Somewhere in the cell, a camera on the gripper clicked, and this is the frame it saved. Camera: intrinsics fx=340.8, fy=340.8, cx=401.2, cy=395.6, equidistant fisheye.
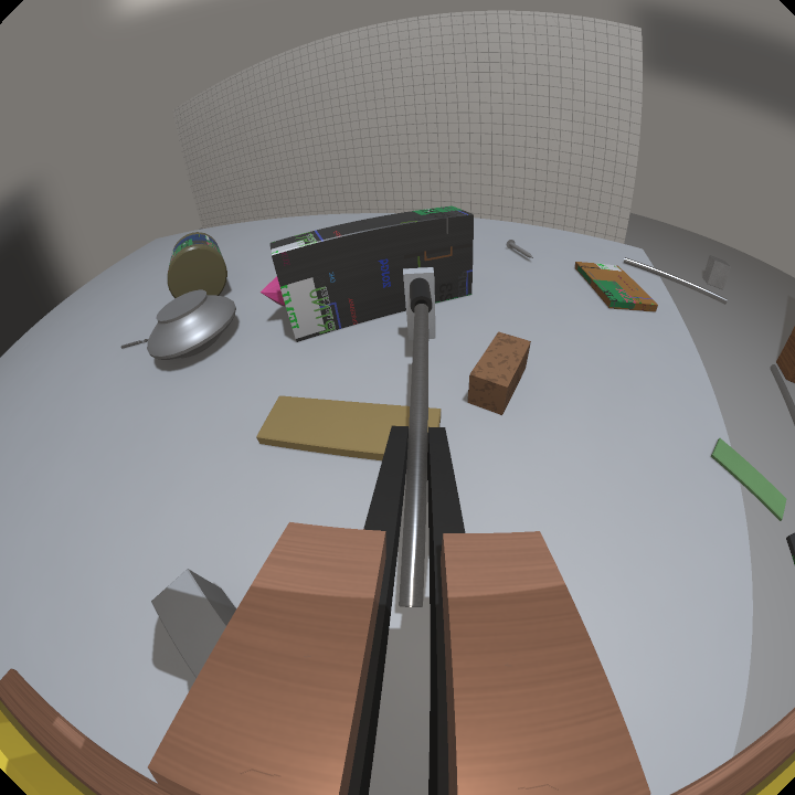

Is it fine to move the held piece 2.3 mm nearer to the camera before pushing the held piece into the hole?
Not yet. That move goes the wrong way. Swing the held piece's tail end 4.1° to the right and 7.3° nearer to the camera, pivoting on its tip. Move the held piece 2.3 mm further from the camera. Then push it straight in.
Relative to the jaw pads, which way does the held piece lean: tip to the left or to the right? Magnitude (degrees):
0.0°
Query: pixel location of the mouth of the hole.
x=421, y=305
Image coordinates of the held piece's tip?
x=421, y=309
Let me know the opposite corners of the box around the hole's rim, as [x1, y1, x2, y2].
[414, 299, 428, 311]
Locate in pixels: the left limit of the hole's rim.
x=414, y=306
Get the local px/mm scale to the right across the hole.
1.9
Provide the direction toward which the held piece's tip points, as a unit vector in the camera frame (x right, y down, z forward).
[0.06, -0.79, 0.62]
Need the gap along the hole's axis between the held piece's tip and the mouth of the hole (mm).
7.4 mm
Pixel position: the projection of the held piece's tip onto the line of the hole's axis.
x=422, y=312
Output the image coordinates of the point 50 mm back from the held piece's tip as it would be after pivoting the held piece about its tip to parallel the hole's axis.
x=427, y=372
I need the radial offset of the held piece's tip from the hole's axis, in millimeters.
2.3 mm
